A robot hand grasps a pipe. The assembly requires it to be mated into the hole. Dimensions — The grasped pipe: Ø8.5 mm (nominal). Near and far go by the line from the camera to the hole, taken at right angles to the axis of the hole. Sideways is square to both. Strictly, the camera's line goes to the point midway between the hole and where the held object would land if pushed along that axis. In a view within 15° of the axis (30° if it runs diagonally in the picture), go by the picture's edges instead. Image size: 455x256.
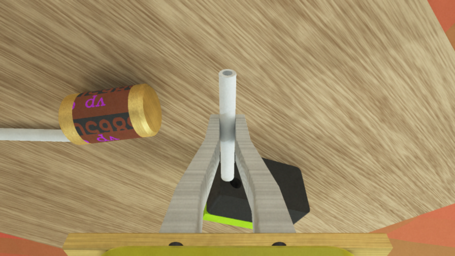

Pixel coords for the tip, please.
x=227, y=176

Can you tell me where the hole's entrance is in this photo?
x=235, y=182

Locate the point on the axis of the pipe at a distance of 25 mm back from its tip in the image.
x=227, y=149

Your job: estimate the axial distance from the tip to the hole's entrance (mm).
8

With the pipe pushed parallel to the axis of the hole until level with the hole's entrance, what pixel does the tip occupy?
x=223, y=182

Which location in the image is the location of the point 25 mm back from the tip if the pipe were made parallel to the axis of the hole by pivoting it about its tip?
x=243, y=154

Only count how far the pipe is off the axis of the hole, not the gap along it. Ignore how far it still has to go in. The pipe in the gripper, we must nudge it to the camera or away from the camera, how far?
Away from the camera, 7 mm.

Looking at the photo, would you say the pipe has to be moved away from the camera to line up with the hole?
Yes

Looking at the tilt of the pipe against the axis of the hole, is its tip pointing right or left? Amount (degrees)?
22 degrees right

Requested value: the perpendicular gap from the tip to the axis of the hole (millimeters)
10
